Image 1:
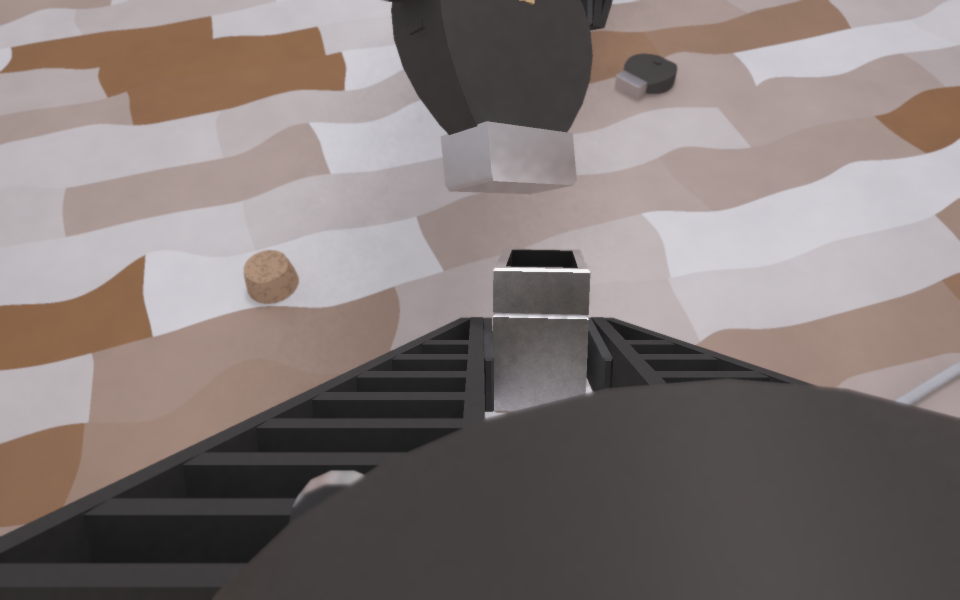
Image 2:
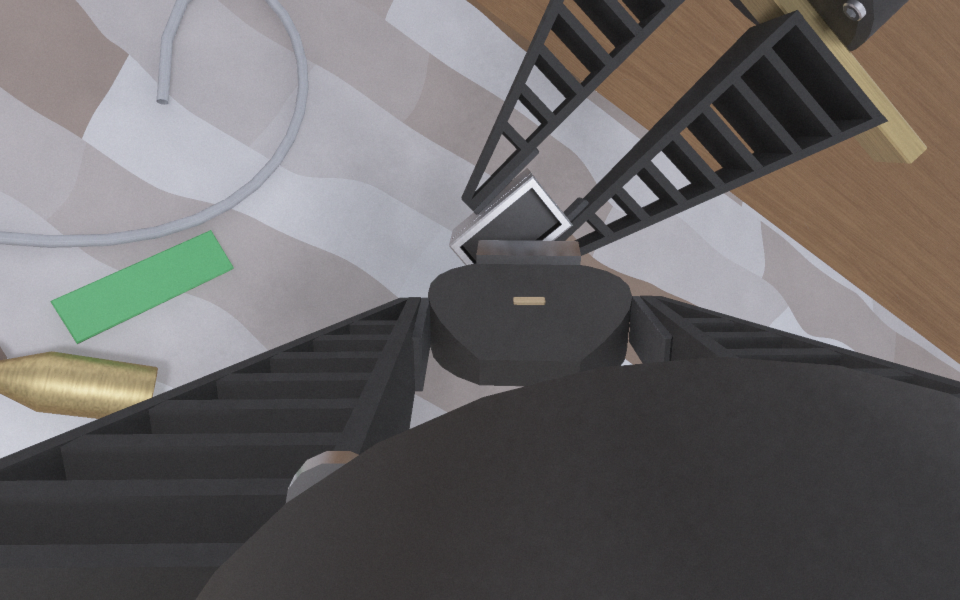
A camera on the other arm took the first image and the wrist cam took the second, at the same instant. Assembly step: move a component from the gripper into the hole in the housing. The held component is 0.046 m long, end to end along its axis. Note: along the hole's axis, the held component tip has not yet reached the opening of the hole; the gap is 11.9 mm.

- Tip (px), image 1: [513, 188]
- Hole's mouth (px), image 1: [541, 257]
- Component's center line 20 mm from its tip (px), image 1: [502, 70]
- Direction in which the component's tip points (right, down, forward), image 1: [0.09, 1.00, 0.03]
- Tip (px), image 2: [527, 262]
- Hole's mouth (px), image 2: [510, 235]
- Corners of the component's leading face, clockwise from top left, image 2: [481, 240], [575, 241], [573, 283], [481, 282]
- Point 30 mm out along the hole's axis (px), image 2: [516, 263]
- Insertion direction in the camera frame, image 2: [0.01, -0.27, 0.96]
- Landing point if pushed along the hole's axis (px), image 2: [524, 251]
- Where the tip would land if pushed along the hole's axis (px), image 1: [512, 257]

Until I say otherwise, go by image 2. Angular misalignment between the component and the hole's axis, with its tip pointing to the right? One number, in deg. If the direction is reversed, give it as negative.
3

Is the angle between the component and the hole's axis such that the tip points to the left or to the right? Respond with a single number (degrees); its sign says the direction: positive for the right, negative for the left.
3

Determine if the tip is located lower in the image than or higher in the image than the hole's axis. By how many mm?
4 mm lower

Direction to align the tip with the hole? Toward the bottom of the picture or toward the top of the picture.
Up

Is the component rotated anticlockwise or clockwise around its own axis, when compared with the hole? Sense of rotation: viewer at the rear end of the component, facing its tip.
Clockwise

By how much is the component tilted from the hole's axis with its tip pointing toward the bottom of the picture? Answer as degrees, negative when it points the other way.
-11

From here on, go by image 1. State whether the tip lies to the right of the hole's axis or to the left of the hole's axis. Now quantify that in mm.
5 mm left
